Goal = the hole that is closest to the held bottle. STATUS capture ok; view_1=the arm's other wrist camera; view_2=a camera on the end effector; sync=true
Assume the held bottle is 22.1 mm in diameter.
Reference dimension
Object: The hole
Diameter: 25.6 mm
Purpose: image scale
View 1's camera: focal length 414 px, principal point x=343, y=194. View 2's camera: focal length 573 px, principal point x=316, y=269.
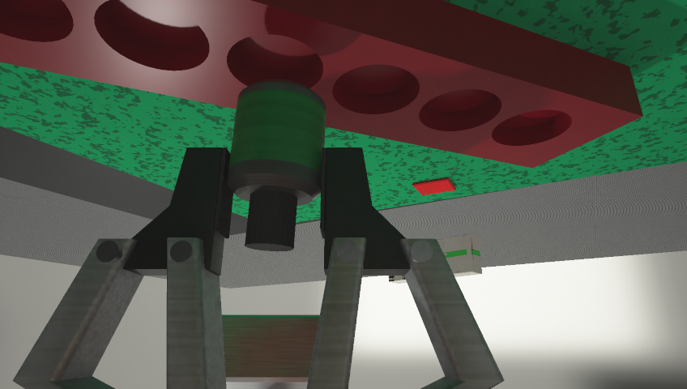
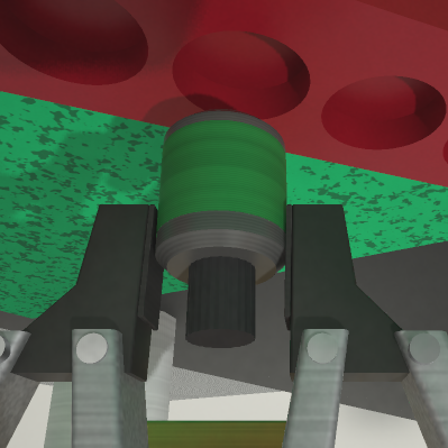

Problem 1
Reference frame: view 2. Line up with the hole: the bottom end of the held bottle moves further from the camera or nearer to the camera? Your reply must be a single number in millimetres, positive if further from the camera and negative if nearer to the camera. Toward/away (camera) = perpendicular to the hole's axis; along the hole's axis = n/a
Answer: -3
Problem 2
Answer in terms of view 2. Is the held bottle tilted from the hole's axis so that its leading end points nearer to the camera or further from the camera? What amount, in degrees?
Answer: further, 3°
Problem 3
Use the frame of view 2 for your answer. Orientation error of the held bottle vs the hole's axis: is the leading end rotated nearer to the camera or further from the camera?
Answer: further
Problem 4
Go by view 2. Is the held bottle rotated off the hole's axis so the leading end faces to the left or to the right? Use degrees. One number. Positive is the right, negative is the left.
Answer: -2
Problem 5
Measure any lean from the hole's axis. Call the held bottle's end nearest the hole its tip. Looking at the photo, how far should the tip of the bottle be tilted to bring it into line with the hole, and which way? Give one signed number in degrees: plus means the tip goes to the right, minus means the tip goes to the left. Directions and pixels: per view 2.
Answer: 2°
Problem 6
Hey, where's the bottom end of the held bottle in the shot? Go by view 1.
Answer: x=283, y=98
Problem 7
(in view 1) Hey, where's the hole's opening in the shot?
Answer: x=275, y=67
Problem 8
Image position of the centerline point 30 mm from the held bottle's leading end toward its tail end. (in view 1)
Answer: x=272, y=213
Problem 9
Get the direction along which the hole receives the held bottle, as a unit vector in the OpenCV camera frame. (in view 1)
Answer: [0.00, -0.94, 0.34]
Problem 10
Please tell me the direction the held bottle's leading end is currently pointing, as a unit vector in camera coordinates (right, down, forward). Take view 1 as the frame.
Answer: [0.04, -0.96, 0.28]
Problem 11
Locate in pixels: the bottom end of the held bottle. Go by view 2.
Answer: x=225, y=140
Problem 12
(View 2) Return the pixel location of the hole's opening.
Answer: x=242, y=80
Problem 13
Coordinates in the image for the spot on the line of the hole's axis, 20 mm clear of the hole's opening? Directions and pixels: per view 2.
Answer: x=237, y=175
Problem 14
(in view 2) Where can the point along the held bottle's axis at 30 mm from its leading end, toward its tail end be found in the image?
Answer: x=221, y=292
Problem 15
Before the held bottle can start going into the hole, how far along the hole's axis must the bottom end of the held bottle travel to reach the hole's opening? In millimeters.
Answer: 11 mm
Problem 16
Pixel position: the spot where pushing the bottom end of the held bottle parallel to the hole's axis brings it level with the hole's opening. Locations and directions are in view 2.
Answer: x=228, y=89
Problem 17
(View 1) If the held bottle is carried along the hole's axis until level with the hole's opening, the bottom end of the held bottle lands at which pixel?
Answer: x=285, y=61
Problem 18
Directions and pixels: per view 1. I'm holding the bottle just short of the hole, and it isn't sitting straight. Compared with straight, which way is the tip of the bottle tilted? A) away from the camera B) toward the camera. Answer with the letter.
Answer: B
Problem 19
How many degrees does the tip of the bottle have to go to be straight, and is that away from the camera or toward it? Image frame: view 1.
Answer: 3°, away from the camera
